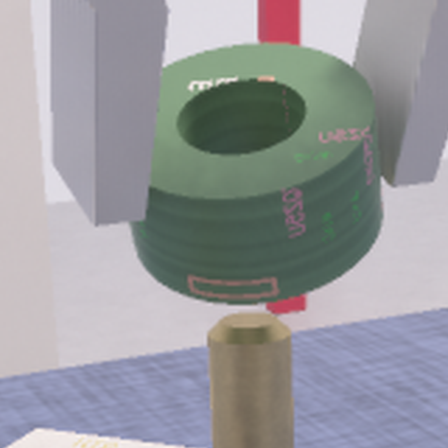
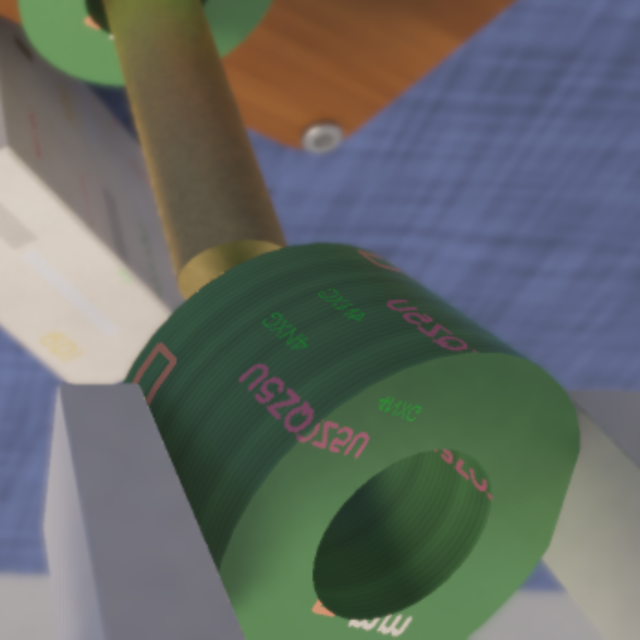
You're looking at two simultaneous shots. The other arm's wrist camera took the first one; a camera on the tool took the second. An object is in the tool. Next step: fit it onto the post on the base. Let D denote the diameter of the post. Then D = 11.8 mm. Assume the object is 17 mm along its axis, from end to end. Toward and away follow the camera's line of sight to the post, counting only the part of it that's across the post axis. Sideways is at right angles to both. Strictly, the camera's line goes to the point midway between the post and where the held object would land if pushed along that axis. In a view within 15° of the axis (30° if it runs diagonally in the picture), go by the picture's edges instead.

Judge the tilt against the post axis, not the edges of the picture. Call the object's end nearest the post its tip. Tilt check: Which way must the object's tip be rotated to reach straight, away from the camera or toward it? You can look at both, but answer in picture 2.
The tip must be rotated 13° toward the camera.
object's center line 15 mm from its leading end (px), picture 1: [243, 131]
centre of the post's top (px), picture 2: [240, 291]
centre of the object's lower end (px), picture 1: [258, 222]
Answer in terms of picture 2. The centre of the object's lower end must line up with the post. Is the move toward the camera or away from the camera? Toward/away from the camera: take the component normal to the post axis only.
away
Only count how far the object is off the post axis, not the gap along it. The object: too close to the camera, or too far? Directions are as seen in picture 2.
Too close
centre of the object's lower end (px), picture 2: [268, 404]
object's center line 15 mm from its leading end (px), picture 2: [382, 516]
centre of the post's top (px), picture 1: [248, 319]
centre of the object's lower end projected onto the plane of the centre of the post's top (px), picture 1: [261, 320]
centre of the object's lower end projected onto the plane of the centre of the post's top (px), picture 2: [231, 283]
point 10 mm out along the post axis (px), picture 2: [266, 376]
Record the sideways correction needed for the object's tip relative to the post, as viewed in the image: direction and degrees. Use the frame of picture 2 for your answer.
Right, 24°
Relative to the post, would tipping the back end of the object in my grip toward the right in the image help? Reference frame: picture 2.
No
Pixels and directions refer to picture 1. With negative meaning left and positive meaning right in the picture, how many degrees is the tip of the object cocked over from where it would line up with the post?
6°
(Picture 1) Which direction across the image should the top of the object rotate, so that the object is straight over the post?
Right
